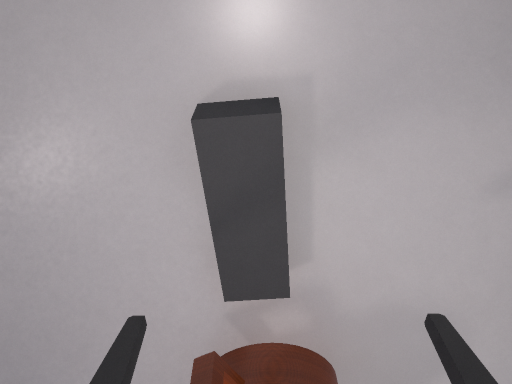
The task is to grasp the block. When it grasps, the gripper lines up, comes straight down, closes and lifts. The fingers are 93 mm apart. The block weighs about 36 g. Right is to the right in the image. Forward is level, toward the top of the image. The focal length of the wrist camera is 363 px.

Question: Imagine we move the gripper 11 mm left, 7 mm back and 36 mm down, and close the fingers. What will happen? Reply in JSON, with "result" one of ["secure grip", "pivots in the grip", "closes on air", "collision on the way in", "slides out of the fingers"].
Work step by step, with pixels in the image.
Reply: Open fingertips: [142, 261] and [361, 260]
Their height above the table: 11 mm
Way in: clear.
The fingers overlap it by 5 mm from their tips.
Width at the pads: 28 mm
Once gripped, the pads press on it head-on.
Weight: about 36 g
Center of mass: [248, 210], 24 mm horizontally from the middle of where it's gripped
The pads can hold that.
Answer: {"result": "secure grip"}
